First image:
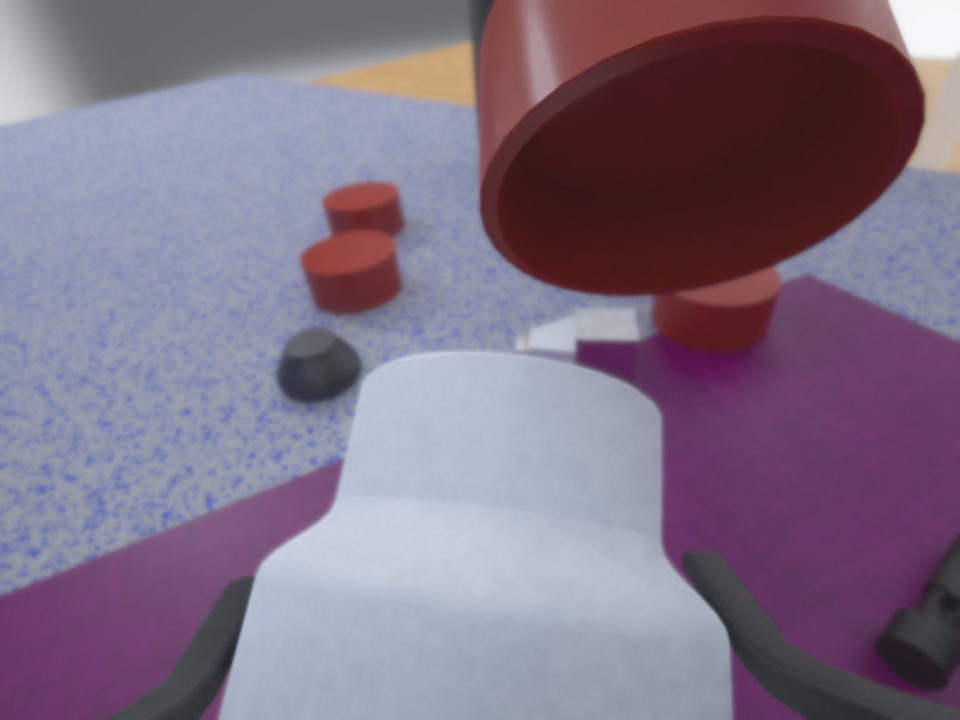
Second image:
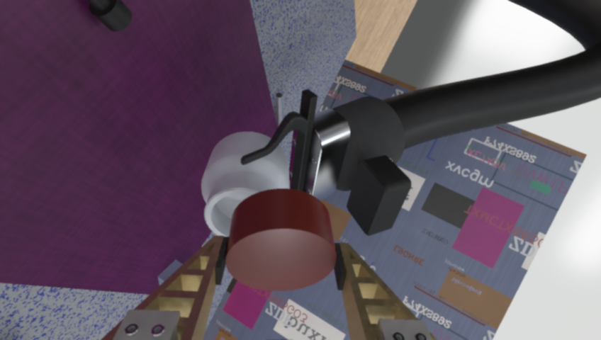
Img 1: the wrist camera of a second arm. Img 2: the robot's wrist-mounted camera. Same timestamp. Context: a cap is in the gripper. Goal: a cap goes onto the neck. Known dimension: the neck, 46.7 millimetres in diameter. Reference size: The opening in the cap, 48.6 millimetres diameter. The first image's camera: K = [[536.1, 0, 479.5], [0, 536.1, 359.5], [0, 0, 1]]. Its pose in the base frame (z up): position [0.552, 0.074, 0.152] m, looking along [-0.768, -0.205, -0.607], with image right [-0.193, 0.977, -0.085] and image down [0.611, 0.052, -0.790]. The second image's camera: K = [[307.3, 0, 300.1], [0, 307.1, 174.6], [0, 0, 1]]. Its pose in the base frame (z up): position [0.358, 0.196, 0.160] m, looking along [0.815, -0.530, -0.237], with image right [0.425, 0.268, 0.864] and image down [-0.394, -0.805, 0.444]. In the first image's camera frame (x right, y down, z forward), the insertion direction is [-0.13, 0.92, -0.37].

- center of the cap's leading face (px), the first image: (676, 206)
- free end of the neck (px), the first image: (508, 408)
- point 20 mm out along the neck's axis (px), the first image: (520, 299)
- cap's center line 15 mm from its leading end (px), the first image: (663, 119)
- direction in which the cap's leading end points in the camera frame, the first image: [0.00, 0.93, -0.36]
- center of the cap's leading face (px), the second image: (281, 223)
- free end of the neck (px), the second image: (241, 218)
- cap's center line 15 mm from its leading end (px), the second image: (281, 246)
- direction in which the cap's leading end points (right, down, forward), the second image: [-0.06, -0.66, 0.75]
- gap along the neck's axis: 24 mm
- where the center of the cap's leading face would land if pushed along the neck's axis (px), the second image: (281, 196)
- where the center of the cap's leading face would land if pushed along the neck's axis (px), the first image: (678, 368)
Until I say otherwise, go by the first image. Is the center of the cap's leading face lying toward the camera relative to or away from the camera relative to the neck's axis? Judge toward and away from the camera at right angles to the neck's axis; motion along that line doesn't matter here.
toward
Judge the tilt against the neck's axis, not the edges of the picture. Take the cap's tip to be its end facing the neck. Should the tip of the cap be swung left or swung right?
It should be swung left.
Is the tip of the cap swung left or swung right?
It's swung right.
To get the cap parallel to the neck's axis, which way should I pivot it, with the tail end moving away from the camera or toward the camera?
away
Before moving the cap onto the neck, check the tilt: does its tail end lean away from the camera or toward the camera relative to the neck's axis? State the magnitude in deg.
toward, 2°
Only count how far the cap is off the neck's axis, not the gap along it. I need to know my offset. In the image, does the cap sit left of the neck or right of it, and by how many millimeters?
Right of it, 22 mm
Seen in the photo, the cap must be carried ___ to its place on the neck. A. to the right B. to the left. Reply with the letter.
B
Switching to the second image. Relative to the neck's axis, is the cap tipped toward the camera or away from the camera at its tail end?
away
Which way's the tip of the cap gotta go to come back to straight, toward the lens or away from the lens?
Away
